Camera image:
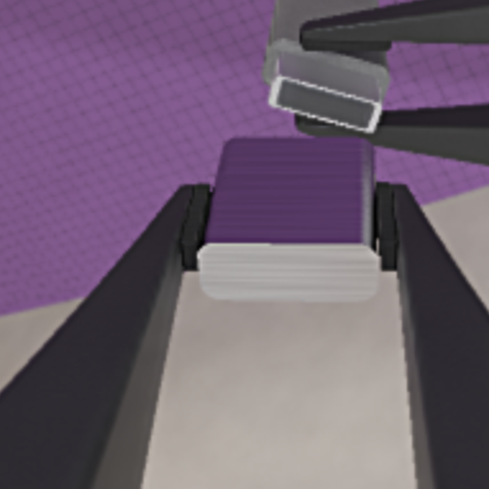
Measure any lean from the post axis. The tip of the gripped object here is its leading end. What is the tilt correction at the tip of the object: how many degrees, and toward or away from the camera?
6° away from the camera
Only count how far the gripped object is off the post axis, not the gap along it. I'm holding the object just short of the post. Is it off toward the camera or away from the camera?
It's off toward the camera.
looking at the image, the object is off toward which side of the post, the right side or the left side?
the left side
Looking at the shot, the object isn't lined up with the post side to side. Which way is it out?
Left
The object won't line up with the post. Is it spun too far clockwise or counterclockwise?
It's spun 17° too far counterclockwise.
